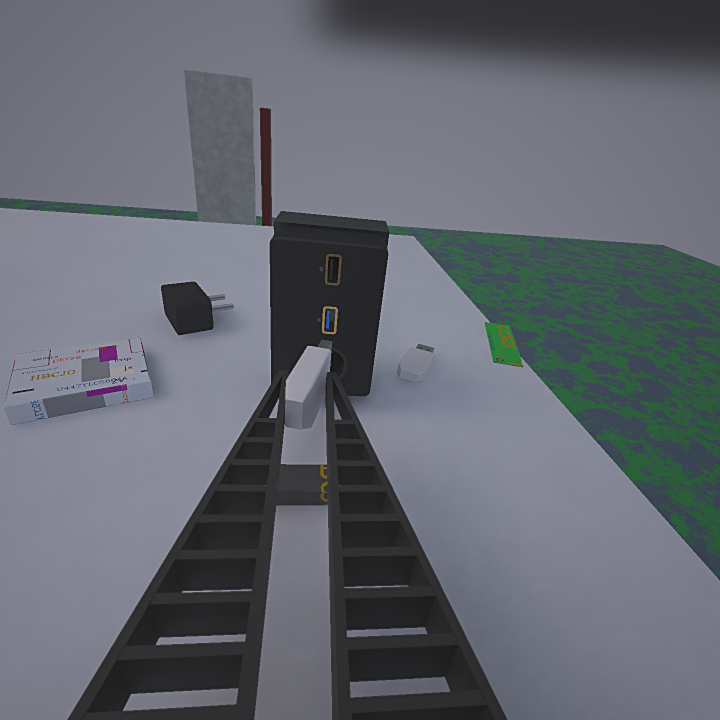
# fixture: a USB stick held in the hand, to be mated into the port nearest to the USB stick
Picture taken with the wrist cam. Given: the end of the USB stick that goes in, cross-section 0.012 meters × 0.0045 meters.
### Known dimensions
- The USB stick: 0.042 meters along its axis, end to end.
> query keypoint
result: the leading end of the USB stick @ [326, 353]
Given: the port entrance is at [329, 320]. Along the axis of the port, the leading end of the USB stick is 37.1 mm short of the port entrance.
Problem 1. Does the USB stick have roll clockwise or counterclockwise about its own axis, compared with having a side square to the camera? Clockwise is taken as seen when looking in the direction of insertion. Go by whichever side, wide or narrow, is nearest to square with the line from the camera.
counterclockwise
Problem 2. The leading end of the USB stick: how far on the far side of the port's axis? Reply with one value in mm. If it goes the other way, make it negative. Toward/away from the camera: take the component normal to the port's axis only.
-2.8
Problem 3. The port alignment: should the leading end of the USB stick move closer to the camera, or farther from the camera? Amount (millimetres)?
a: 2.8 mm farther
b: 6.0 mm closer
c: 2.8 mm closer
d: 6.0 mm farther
a
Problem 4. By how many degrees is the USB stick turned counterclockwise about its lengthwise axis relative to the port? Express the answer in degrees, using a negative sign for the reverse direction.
0
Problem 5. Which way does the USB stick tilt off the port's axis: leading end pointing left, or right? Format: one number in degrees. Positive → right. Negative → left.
+11
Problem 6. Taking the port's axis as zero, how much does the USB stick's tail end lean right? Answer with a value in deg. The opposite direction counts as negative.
-11
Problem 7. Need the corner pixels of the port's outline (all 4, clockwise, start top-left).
[325, 308], [335, 309], [333, 332], [324, 331]
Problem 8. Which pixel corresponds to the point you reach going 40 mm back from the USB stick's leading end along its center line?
[295, 410]
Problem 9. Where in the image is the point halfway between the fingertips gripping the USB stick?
[307, 379]
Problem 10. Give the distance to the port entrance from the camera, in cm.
20.5 cm
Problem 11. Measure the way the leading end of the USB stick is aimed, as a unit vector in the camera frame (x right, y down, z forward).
[0.18, -0.48, 0.86]
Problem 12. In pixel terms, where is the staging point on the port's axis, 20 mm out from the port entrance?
[327, 339]
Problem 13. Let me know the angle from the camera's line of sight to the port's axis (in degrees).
25°
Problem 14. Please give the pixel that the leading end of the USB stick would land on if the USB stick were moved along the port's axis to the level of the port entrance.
[330, 315]
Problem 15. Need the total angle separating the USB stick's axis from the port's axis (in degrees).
11°
